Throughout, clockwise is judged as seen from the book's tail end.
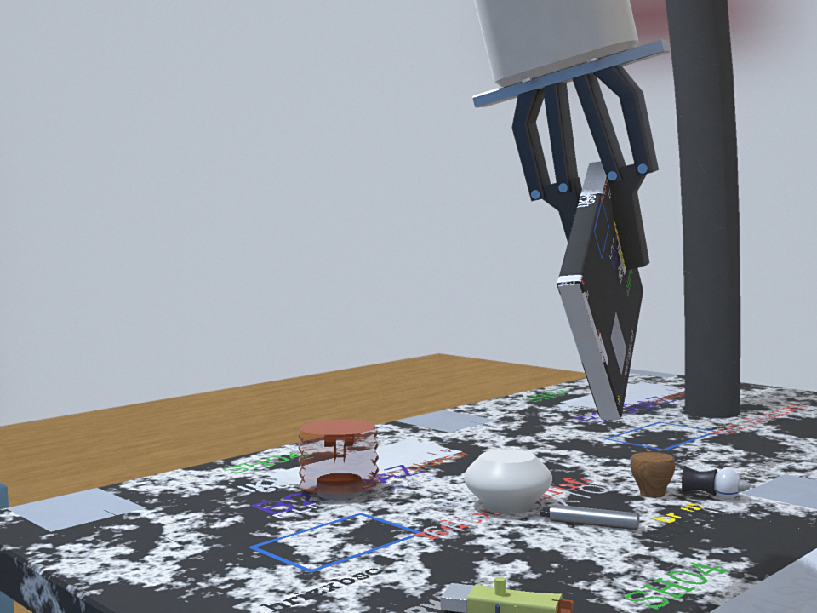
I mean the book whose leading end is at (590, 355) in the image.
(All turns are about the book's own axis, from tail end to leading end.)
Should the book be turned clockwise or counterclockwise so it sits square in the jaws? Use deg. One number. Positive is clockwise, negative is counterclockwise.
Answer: +7
